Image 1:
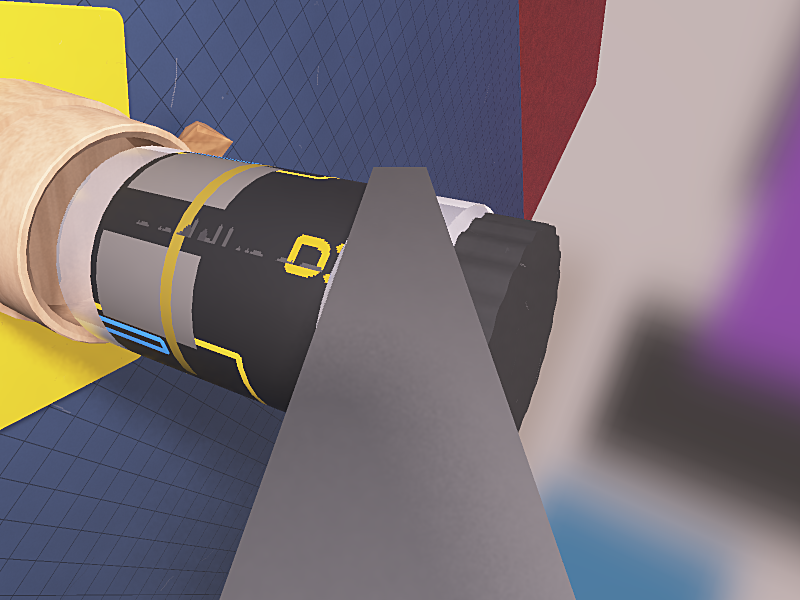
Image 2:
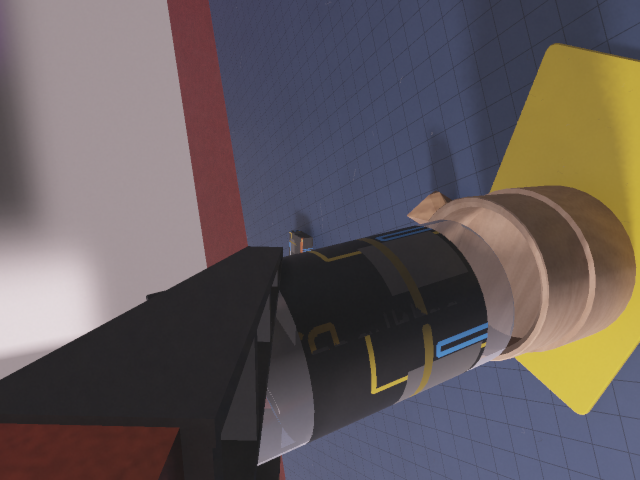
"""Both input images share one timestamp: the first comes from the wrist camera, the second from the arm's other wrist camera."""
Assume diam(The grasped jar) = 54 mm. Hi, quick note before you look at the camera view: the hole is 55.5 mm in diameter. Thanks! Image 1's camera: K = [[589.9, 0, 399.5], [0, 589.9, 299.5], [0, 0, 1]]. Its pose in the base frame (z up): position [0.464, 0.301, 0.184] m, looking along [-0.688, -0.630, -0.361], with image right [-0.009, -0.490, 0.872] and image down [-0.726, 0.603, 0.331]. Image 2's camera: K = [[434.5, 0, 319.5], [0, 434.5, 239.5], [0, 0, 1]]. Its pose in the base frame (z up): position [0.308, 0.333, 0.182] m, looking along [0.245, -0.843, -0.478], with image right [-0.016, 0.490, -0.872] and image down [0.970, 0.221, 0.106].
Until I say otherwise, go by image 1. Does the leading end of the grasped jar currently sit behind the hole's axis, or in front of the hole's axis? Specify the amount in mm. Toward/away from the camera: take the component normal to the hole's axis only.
3 mm in front
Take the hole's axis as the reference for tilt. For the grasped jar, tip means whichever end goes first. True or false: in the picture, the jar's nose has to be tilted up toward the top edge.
True
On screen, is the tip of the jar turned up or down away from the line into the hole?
down
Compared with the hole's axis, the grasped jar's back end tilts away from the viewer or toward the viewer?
Toward
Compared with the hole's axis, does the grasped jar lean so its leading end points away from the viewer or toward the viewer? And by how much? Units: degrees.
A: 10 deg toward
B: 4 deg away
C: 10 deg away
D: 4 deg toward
B
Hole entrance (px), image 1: (131, 238)
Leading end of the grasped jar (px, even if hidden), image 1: (148, 247)
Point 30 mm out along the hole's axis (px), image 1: (212, 272)
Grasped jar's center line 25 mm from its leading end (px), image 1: (217, 267)
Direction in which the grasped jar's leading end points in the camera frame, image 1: [-0.88, -0.24, 0.42]
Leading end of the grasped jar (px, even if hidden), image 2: (456, 289)
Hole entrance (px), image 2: (471, 278)
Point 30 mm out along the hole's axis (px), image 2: (411, 291)
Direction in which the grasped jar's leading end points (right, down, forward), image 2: [0.88, -0.20, 0.43]
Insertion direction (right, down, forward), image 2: [0.87, -0.11, 0.48]
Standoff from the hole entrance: 10 mm
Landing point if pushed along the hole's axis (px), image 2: (475, 285)
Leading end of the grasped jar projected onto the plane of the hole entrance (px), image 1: (122, 236)
